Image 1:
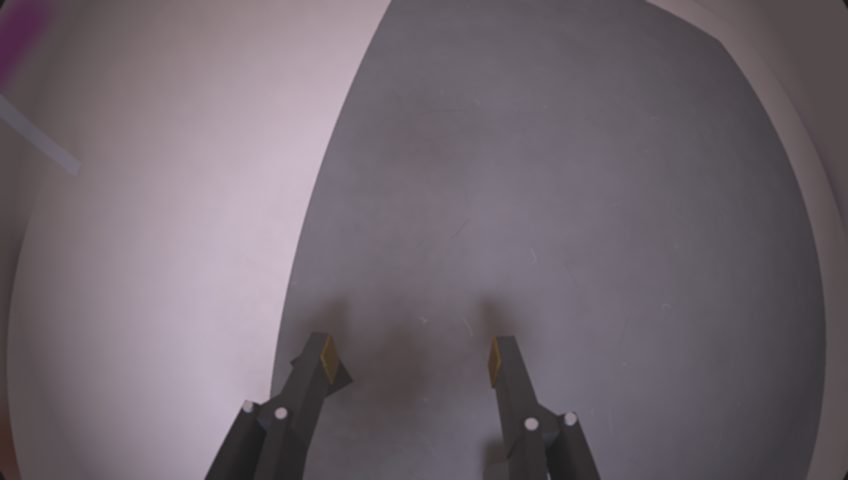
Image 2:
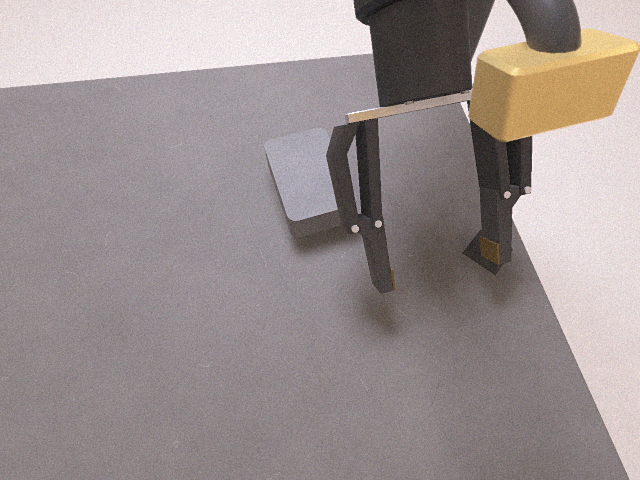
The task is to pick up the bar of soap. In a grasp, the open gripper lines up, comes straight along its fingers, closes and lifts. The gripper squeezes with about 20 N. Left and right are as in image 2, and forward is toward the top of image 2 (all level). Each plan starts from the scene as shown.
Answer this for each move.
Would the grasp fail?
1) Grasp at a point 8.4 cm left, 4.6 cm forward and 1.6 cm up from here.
Yes
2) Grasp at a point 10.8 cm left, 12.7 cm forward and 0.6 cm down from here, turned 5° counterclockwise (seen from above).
No
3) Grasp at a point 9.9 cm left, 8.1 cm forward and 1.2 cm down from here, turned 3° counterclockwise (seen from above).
No
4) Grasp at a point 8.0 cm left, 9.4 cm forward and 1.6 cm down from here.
Yes
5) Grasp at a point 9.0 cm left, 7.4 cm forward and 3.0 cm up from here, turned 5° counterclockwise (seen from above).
Yes
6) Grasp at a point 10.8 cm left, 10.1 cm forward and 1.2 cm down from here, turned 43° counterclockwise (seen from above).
Yes
